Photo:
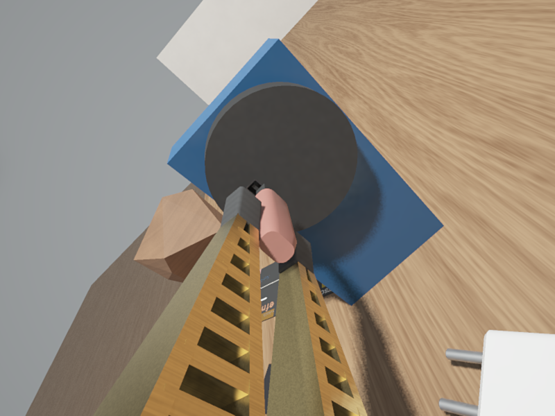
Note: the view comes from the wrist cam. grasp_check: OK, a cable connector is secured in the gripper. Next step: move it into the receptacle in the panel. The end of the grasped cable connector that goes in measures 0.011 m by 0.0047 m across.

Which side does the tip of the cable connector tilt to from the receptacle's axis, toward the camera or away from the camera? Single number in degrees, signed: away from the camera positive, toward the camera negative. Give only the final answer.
7
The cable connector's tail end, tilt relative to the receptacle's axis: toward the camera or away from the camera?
Toward
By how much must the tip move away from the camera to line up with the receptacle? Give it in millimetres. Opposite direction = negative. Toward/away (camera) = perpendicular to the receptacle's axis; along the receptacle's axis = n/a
1.8
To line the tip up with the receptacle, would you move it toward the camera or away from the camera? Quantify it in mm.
1.8 mm away
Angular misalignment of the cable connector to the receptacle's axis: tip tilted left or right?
Right
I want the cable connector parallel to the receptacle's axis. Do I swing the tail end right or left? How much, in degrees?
5° right
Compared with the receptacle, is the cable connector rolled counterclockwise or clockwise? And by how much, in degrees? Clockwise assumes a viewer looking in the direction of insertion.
1° clockwise
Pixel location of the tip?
x=269, y=196
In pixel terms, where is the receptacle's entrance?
x=260, y=192
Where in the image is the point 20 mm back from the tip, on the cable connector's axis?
x=272, y=214
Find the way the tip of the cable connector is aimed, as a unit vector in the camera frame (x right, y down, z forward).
[-0.06, -0.34, 0.94]
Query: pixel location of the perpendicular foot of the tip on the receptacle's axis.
x=264, y=202
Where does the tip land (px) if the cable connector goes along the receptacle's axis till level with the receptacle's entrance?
x=265, y=186
